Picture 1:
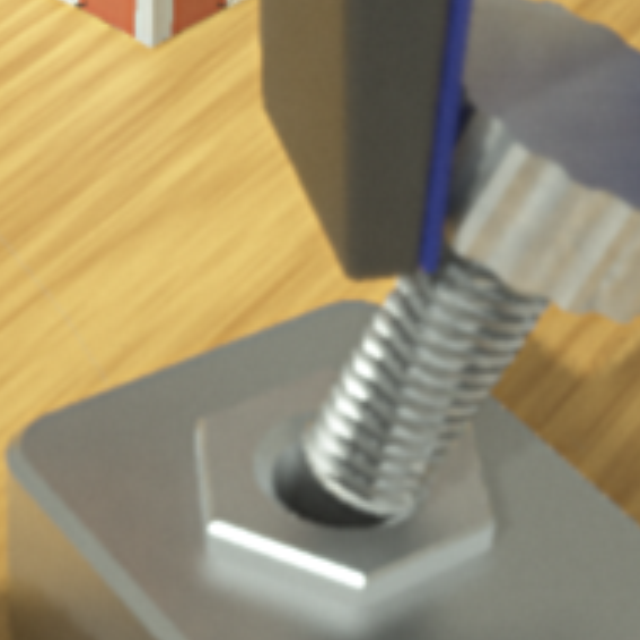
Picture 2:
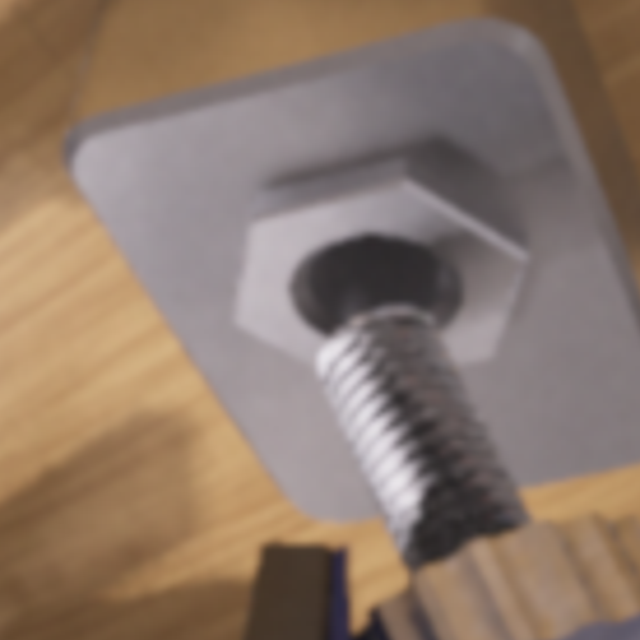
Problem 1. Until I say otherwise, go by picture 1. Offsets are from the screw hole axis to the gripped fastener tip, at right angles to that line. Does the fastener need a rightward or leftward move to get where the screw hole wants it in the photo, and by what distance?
Leftward, 1.2 mm
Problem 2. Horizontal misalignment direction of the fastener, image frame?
right
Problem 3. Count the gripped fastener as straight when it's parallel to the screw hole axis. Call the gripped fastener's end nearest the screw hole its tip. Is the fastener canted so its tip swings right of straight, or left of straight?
Left
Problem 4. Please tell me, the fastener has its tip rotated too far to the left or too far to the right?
Too far to the left.
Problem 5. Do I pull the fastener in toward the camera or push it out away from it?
Push it out away from the camera, 2.9 mm.
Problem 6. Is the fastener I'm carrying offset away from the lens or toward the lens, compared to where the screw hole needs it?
It's offset toward the lens.
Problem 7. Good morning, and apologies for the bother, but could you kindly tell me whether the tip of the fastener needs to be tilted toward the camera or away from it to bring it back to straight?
Away
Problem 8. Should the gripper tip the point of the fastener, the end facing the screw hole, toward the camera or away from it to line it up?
Away from it
